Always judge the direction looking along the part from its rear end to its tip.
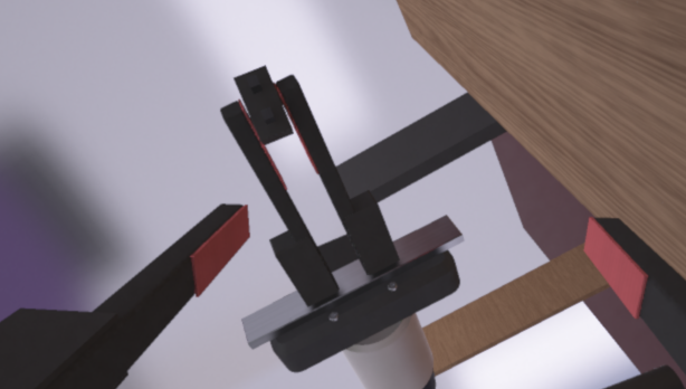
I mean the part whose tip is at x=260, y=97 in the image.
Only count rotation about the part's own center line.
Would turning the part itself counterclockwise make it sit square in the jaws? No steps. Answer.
No
